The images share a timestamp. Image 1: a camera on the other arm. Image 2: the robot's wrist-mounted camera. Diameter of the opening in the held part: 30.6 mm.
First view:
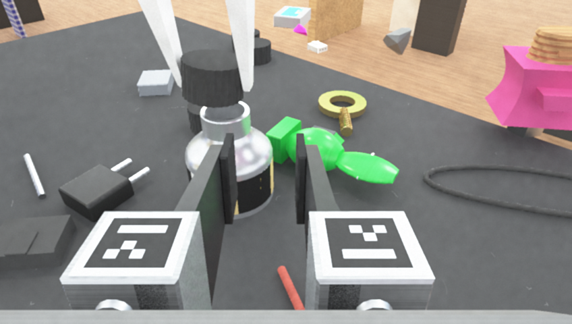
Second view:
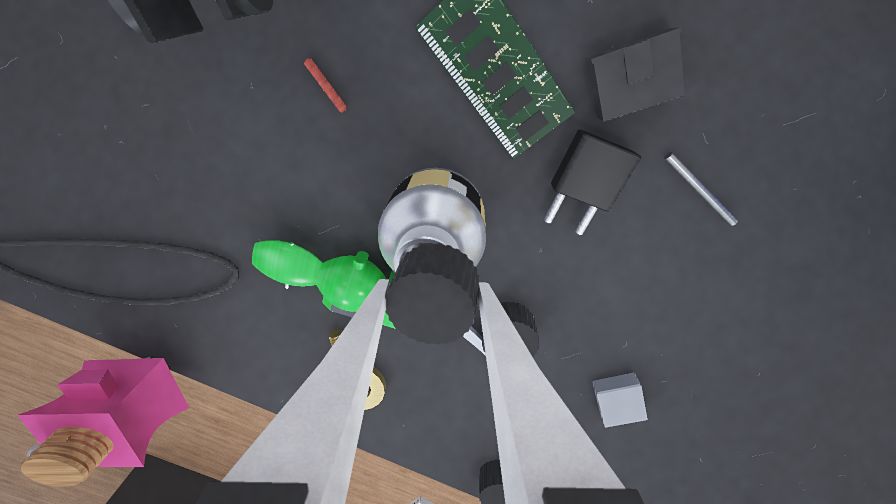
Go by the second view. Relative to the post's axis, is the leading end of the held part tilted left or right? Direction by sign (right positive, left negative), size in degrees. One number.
4
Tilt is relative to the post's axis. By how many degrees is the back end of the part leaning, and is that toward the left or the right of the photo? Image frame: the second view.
4°, toward the left.
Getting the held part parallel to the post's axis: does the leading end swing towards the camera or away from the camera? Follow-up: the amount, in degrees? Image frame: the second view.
away, 6°
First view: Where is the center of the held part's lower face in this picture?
(213, 94)
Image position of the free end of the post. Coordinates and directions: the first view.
(224, 110)
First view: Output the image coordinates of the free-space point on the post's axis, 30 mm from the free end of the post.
(219, 60)
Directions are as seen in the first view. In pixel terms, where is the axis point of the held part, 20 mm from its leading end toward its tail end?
(213, 60)
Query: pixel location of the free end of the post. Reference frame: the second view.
(425, 267)
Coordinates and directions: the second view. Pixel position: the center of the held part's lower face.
(438, 278)
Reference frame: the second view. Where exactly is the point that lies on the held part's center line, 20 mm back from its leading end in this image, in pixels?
(429, 309)
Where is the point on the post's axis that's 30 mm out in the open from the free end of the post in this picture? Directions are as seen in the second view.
(417, 306)
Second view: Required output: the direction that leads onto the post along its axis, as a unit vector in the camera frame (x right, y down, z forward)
[0.05, -0.46, 0.89]
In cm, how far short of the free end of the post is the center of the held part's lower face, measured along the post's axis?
0.9 cm
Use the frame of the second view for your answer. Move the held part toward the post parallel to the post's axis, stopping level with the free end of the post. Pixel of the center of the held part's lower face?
(439, 267)
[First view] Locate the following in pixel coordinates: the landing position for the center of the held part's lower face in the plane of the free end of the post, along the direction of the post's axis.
(214, 109)
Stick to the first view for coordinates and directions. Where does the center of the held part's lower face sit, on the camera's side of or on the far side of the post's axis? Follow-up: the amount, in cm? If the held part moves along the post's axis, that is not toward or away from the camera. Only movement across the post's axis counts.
far side, 0.3 cm
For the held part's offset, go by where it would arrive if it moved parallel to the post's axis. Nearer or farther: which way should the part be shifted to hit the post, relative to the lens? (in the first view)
Nearer
